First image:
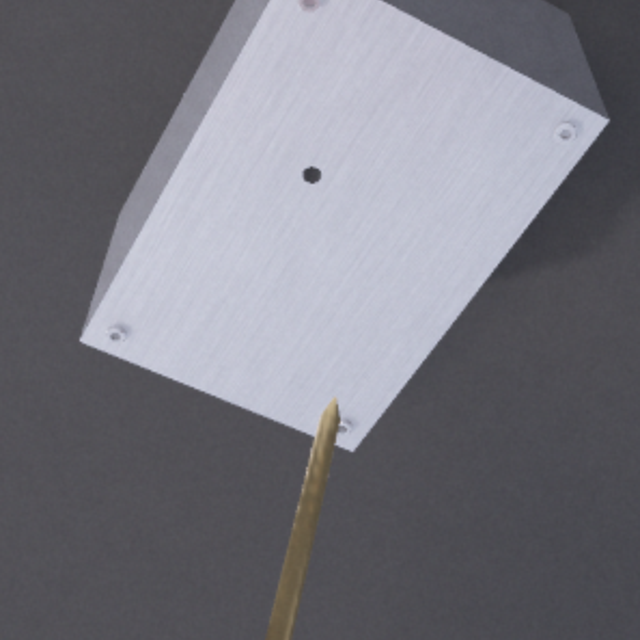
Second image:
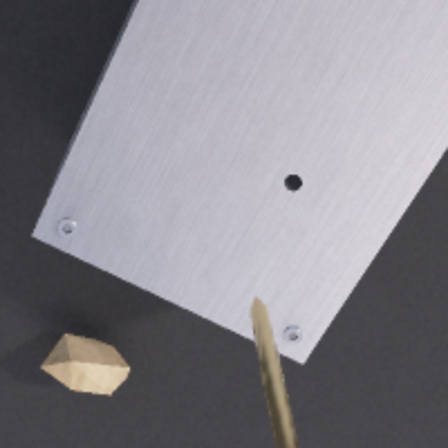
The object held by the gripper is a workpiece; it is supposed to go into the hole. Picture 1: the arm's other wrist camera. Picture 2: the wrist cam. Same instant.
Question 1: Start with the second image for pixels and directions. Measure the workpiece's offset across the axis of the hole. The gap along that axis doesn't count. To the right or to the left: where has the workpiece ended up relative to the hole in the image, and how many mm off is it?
To the left, 5.2 mm
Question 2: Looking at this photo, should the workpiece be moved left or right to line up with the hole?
It should be moved right.
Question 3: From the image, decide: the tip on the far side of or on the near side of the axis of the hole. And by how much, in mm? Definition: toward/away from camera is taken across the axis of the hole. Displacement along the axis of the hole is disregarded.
Near side, 4.4 mm
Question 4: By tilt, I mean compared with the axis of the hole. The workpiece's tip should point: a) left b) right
b
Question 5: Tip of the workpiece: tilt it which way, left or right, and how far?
8.3° to the right
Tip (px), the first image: [335, 397]
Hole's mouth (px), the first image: [312, 175]
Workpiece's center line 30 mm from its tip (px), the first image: [294, 572]
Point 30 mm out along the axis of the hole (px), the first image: [305, 279]
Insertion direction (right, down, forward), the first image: [0.00, -0.53, 0.85]
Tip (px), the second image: [255, 297]
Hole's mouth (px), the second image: [293, 182]
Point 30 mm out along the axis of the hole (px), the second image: [290, 258]
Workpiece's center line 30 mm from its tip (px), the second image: [279, 410]
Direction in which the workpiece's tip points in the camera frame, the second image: [-0.13, -0.62, 0.78]
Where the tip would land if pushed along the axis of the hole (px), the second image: [266, 159]
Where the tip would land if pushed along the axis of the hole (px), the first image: [340, 197]
